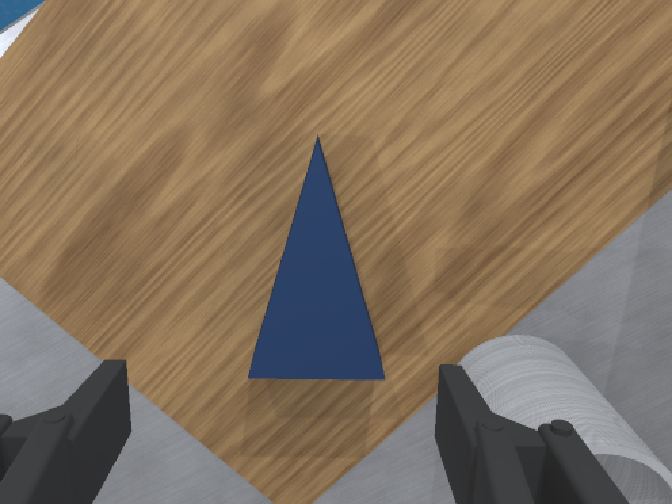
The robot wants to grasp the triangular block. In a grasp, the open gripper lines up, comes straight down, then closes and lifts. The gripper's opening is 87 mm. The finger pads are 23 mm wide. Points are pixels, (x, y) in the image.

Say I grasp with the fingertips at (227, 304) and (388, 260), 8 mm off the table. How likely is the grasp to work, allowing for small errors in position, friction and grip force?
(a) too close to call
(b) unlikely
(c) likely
c
